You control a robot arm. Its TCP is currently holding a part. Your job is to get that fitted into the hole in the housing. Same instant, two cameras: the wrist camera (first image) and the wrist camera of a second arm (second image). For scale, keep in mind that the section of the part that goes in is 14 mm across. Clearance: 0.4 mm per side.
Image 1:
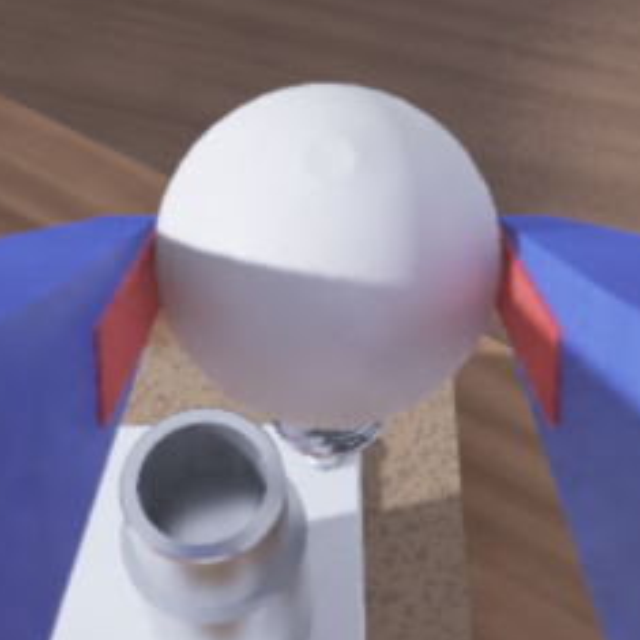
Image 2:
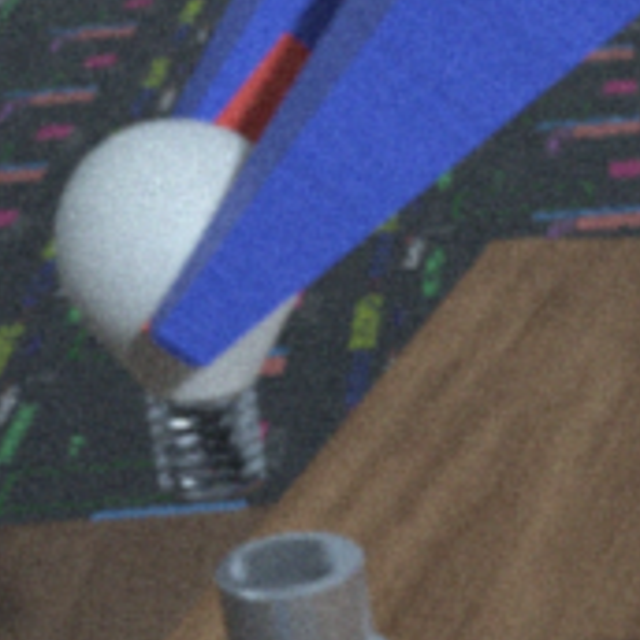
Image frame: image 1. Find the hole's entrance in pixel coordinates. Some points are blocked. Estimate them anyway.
(202, 481)

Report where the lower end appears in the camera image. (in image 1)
(328, 404)

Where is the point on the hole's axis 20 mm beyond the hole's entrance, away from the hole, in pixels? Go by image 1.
(183, 401)

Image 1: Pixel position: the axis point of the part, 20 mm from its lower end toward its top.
(328, 319)

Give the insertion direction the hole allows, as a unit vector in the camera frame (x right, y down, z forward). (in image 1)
[0.01, 0.57, 0.82]

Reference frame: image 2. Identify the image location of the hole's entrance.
(289, 562)

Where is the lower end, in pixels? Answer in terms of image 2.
(213, 482)

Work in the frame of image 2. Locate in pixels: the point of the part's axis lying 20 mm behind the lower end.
(193, 336)

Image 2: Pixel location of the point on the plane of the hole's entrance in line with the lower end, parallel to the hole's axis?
(221, 529)

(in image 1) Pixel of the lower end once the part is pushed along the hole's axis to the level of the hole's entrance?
(328, 430)

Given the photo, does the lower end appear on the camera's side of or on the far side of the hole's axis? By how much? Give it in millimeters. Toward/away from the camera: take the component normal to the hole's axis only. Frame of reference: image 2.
13.4 mm to the far side

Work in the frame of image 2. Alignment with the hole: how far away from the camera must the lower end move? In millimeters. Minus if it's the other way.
-13.4

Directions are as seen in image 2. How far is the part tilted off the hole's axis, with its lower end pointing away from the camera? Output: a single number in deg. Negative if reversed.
-1

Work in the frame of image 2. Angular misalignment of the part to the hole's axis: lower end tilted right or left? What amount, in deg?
2 degrees left

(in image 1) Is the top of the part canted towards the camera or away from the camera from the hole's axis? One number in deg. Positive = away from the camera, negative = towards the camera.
-2

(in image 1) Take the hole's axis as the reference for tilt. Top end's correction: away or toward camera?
away

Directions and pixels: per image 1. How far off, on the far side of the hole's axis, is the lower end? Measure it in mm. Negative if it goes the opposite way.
4.1

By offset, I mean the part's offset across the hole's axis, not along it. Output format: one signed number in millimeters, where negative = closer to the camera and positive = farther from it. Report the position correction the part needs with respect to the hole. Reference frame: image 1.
-4.1
